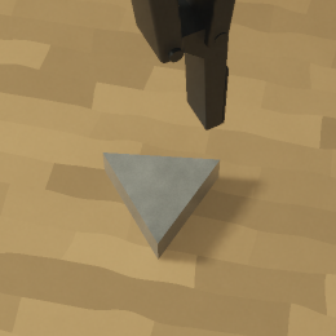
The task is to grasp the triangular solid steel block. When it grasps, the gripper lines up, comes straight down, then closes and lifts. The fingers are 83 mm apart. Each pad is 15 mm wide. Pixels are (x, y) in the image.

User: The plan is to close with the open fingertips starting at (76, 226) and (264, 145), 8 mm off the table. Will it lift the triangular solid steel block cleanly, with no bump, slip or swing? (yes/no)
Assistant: yes
